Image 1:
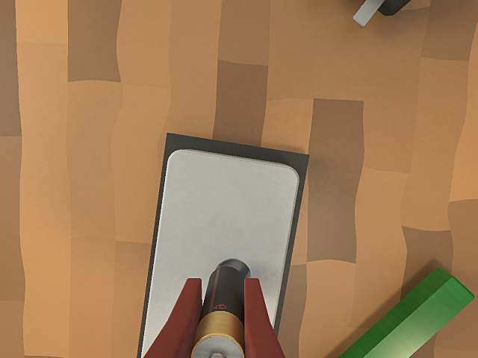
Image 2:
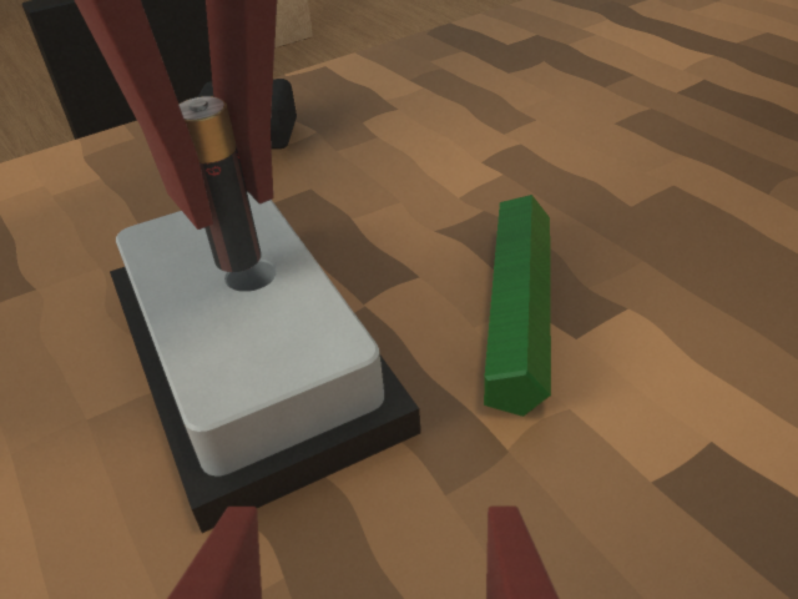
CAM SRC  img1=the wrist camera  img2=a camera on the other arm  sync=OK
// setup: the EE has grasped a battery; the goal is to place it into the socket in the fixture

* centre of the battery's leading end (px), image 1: (226, 283)
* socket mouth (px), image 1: (233, 277)
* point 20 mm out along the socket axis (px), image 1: (231, 297)
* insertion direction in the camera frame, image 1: [0.01, -0.10, 1.00]
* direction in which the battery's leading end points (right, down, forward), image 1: [0.01, -0.10, 0.99]
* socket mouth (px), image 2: (250, 274)
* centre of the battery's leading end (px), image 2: (238, 258)
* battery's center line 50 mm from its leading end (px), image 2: (199, 107)
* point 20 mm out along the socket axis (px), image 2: (237, 222)
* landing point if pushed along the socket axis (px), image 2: (243, 277)
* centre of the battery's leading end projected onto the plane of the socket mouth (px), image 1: (227, 276)

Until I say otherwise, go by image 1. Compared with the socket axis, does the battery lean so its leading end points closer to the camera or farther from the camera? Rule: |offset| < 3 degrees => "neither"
neither

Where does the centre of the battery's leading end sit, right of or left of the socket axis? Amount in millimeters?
left, 3 mm

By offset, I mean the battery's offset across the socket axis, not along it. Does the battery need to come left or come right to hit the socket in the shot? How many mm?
Right, 3 mm
